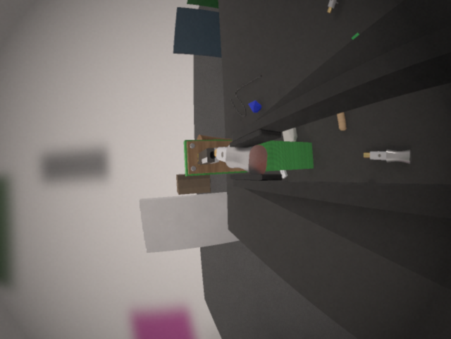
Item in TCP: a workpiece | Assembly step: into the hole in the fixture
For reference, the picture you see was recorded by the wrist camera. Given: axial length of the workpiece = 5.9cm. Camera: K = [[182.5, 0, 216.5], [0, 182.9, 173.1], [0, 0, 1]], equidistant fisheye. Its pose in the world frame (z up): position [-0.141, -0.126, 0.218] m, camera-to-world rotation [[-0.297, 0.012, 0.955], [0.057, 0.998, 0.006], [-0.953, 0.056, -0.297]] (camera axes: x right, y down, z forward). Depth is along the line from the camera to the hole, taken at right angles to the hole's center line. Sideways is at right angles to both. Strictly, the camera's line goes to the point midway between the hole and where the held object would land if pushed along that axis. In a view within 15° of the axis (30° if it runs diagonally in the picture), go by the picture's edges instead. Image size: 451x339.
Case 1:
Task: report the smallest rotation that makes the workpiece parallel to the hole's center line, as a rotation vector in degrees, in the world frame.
[0, -1, 10]

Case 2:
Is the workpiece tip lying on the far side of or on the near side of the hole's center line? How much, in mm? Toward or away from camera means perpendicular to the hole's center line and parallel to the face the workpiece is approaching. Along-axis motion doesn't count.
near side, 4.8 mm

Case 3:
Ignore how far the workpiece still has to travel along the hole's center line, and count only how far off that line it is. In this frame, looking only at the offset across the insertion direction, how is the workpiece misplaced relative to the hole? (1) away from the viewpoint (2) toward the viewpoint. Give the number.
2

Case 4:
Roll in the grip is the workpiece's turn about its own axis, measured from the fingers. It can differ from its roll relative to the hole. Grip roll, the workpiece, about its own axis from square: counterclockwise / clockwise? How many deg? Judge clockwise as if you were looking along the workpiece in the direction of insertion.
Hard to tell from this view: probably between 26° clockwise and 10° counterclockwise. A closer look or another angle would help.

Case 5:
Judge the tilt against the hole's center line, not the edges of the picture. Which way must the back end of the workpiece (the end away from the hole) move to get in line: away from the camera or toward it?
Away from the camera

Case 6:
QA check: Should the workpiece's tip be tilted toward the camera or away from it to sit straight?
The tip should be tilted 4° toward the camera.

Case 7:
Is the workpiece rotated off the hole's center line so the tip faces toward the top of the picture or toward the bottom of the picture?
up

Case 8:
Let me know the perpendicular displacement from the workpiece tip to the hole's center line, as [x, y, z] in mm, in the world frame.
[0.0, -1.2, -4.6]

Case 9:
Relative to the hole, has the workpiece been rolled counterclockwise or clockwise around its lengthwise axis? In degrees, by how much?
Hard to tell from this view: somewhere between 13° clockwise and 23° counterclockwise. A closer look or another angle would help.

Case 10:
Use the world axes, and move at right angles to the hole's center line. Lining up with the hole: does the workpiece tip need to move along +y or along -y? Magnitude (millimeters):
-y, 1.2 mm

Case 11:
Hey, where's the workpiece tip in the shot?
(217, 152)

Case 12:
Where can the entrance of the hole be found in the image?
(212, 155)

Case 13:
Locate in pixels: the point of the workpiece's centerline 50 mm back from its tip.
(248, 159)

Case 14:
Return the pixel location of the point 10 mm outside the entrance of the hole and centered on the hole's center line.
(216, 153)

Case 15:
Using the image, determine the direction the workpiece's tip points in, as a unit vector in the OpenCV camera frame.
[-0.29, -0.16, 0.94]

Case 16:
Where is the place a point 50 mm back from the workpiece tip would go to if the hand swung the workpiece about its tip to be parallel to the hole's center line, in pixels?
(248, 140)

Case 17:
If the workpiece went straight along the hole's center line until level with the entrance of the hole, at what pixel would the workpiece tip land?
(207, 156)

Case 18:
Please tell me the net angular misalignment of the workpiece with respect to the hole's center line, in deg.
10°
